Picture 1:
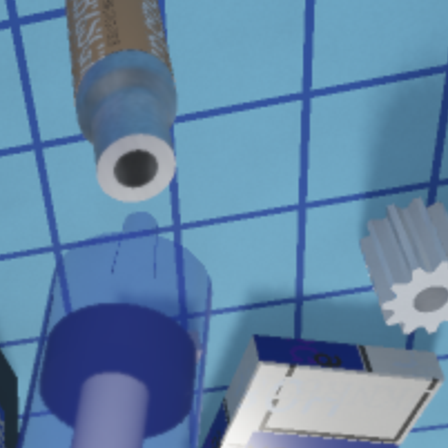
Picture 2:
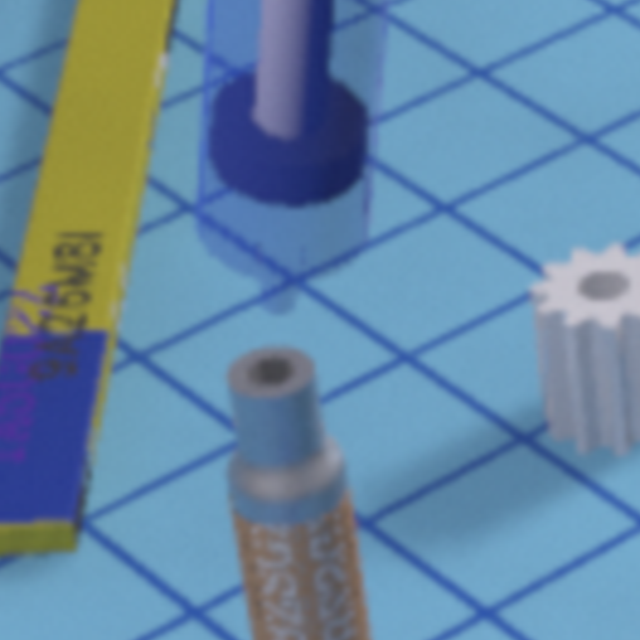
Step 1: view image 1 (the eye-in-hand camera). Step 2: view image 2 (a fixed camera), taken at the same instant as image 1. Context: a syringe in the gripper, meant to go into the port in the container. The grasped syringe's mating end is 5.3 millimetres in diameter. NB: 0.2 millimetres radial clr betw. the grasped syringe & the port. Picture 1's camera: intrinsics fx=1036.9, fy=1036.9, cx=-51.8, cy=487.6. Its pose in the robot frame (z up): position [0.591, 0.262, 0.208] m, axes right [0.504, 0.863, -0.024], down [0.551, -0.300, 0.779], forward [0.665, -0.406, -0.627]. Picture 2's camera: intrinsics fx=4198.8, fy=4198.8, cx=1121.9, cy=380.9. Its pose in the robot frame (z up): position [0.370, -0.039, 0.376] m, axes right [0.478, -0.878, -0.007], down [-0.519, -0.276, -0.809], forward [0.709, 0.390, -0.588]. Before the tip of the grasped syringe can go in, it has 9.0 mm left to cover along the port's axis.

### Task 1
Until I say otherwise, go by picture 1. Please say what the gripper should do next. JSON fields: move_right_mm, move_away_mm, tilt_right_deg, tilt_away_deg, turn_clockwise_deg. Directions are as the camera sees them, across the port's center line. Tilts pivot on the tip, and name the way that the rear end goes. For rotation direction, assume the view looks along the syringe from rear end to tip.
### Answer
{"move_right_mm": 0.4, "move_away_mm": -2.0, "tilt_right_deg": 12, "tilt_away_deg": -4, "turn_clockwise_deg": 0}
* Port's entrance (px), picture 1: (135, 169)
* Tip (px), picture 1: (140, 224)
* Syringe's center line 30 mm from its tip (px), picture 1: (112, 409)
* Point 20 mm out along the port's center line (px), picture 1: (150, 266)
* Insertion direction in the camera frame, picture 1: [0.02, -0.78, 0.63]
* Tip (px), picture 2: (277, 302)
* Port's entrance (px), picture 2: (270, 371)
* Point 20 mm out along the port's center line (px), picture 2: (248, 229)
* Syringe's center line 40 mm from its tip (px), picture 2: (296, 30)
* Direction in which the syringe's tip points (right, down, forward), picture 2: [-0.18, 0.73, 0.65]
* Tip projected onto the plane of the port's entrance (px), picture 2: (287, 365)
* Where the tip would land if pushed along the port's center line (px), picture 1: (134, 182)
